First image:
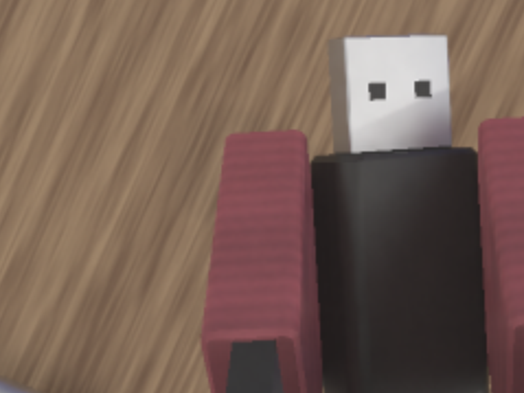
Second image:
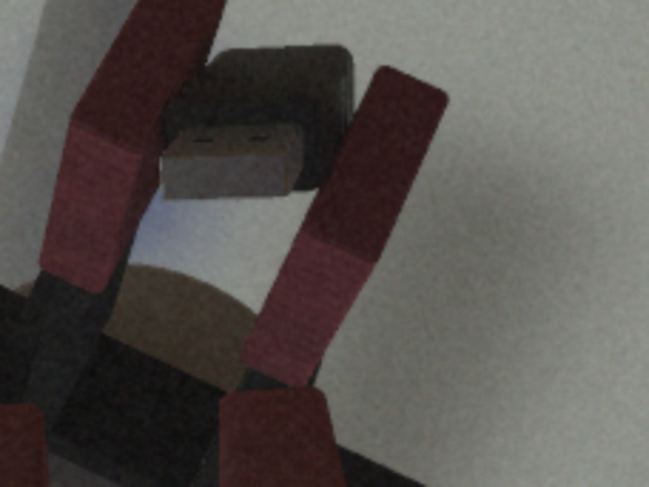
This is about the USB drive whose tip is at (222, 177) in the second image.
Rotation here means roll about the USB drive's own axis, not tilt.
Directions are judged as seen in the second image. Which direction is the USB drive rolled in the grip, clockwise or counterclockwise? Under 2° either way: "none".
counterclockwise
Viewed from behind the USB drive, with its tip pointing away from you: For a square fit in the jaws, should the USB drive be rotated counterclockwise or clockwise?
counterclockwise
